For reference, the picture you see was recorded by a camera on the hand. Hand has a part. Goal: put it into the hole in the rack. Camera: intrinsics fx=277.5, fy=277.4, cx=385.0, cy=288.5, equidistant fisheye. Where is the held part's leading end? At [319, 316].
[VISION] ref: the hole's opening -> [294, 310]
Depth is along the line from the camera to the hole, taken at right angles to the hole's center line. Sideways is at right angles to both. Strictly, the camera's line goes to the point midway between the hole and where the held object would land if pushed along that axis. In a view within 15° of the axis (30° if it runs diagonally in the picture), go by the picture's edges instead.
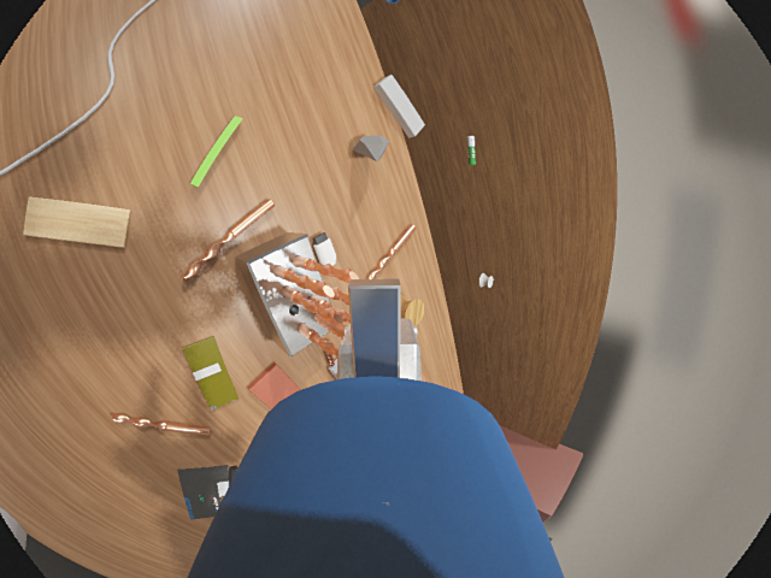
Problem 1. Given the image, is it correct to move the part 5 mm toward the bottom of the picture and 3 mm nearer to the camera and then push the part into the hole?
Not yet. Tilt the part's rear end 2° further from the camera, pivoting on its leading end. Then make that move, and guide it straight in.
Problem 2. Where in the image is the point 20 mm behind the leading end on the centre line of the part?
[334, 326]
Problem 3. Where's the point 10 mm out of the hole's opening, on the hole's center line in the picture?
[300, 314]
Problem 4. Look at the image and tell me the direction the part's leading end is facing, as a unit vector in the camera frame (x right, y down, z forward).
[-0.64, -0.21, 0.74]
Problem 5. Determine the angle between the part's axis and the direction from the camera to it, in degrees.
32°
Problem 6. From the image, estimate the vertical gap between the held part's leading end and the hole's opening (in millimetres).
28 mm
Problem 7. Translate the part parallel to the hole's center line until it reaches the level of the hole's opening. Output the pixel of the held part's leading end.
[300, 306]
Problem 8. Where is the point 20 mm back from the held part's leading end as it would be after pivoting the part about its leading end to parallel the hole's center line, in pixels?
[335, 326]
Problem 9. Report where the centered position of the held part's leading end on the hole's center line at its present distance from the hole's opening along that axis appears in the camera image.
[312, 321]
